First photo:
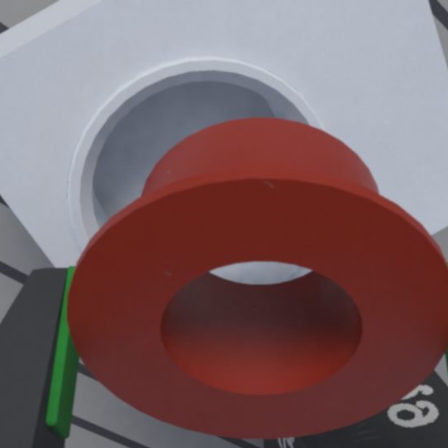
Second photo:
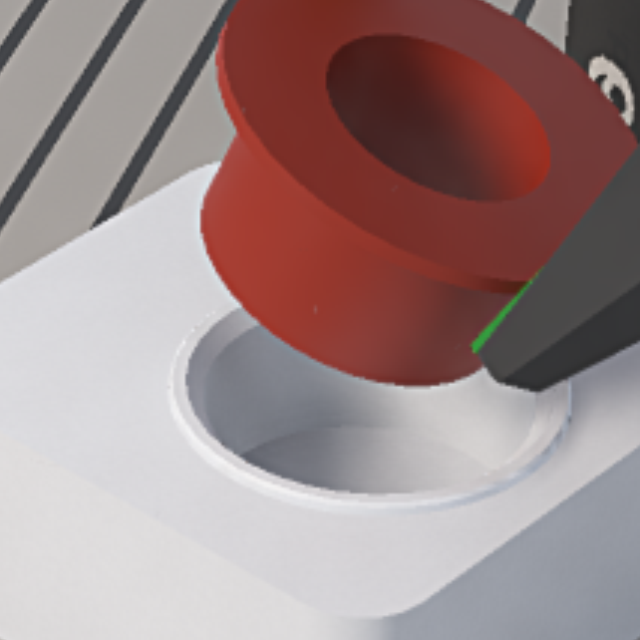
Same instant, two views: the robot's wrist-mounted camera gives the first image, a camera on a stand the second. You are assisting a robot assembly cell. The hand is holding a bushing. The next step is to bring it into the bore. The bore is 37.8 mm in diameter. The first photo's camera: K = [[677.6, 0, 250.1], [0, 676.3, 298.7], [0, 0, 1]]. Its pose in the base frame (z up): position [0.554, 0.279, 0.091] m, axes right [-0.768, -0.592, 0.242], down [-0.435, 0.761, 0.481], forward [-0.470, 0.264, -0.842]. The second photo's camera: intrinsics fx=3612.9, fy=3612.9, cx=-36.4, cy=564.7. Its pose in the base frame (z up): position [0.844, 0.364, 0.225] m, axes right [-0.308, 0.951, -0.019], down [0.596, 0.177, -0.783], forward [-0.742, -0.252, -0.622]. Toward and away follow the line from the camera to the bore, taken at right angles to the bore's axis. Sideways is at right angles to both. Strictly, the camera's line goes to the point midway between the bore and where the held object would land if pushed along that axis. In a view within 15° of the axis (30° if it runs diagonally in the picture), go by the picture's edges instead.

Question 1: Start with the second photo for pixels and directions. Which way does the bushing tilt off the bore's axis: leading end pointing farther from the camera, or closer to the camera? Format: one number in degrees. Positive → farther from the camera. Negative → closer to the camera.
5

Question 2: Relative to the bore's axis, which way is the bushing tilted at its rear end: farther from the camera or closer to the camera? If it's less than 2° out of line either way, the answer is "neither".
Closer

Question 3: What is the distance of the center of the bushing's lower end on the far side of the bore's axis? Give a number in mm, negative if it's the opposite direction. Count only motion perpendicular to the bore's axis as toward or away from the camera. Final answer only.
5.4

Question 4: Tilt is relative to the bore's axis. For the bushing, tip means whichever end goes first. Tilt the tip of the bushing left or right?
Right

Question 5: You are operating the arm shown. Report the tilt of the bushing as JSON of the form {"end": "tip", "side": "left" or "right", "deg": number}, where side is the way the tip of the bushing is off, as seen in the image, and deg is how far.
{"end": "tip", "side": "left", "deg": 21}
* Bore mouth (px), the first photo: (207, 198)
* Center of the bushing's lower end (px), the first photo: (260, 223)
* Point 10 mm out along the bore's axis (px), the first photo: (219, 221)
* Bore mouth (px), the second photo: (369, 382)
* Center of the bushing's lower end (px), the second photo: (354, 266)
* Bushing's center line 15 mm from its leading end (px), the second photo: (409, 169)
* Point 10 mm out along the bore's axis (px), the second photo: (374, 310)
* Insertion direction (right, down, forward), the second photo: [0.02, 0.78, 0.62]
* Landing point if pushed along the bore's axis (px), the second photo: (349, 354)
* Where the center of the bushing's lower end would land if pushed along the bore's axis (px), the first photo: (242, 196)
